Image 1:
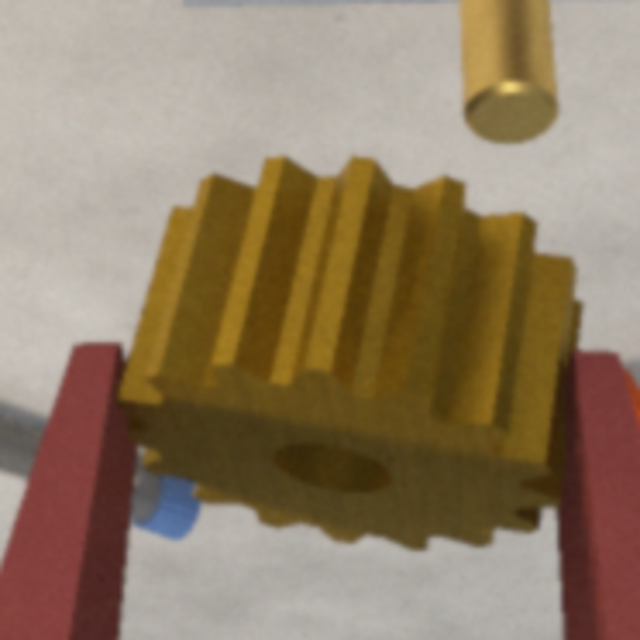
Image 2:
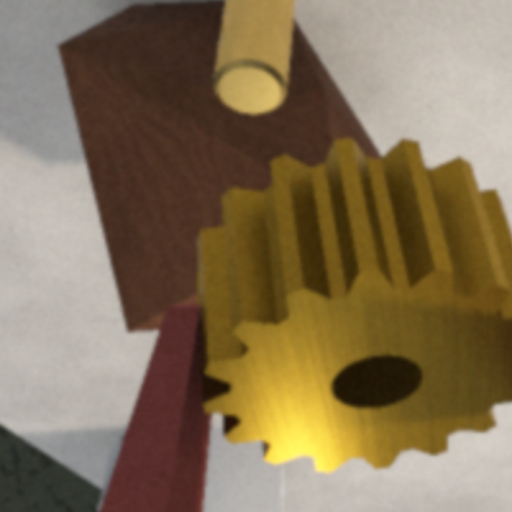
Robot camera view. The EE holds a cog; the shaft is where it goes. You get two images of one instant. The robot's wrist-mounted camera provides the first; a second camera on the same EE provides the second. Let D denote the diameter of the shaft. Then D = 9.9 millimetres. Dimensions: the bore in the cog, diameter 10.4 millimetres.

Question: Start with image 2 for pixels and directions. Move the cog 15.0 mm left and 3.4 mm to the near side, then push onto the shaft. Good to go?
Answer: Not yet. Tilt the cog's tail end 9° left and 5° to the far side, pivoting on its leading end. Then make that move, and push it straight on.
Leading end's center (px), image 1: [371, 278]
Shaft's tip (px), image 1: [511, 119]
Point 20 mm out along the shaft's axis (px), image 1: [520, 277]
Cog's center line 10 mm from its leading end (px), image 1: [351, 373]
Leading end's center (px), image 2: [353, 255]
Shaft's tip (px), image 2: [249, 91]
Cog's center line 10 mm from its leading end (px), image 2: [365, 318]
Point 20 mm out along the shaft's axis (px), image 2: [235, 205]
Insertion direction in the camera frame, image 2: [0.02, -0.81, 0.58]
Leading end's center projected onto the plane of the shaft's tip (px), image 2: [357, 118]
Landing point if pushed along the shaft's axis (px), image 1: [373, 85]
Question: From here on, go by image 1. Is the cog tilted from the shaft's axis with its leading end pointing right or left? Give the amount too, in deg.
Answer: 10° right
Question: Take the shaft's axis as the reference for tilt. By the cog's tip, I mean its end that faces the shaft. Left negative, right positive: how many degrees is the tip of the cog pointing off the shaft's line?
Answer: 10°
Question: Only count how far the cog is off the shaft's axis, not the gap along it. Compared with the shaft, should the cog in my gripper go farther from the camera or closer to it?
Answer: It should go farther from the camera.
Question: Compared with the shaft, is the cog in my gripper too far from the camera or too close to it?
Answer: It's too close to the camera.
